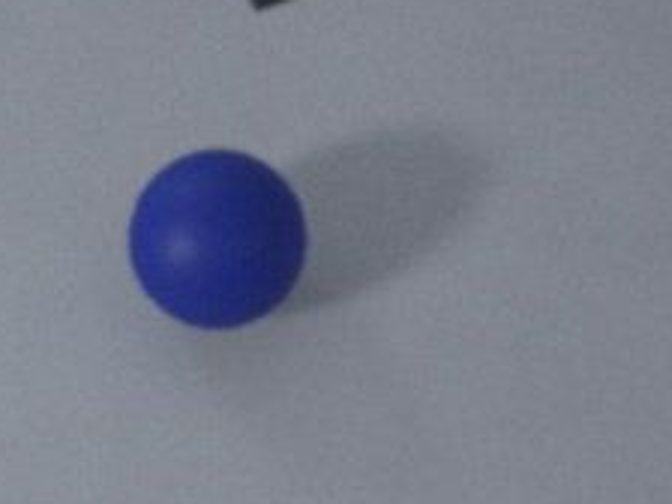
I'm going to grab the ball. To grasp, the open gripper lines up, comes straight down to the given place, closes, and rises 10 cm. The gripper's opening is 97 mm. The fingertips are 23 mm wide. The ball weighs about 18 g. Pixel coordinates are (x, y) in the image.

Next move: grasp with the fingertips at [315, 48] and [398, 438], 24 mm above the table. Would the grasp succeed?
No
